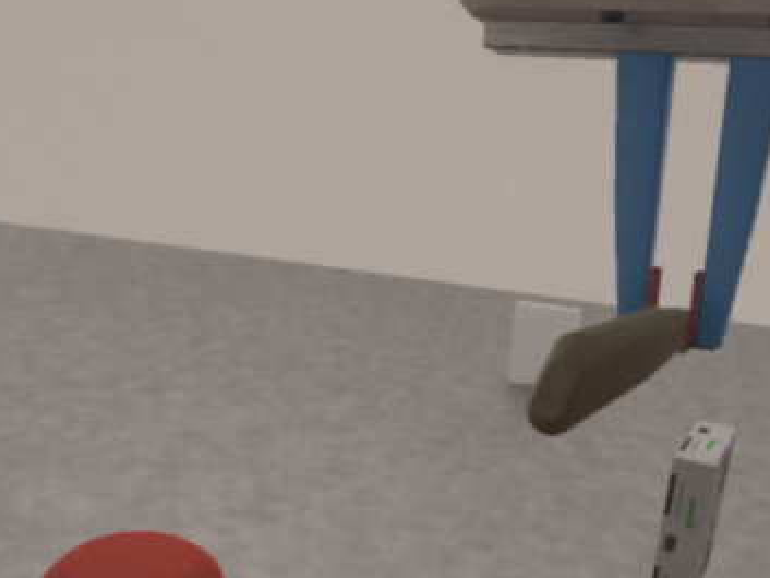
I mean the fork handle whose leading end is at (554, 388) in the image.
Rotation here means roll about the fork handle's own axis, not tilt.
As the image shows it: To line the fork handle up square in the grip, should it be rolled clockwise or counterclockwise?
counterclockwise

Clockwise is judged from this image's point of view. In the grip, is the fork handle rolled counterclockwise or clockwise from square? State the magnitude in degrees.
22 deg clockwise
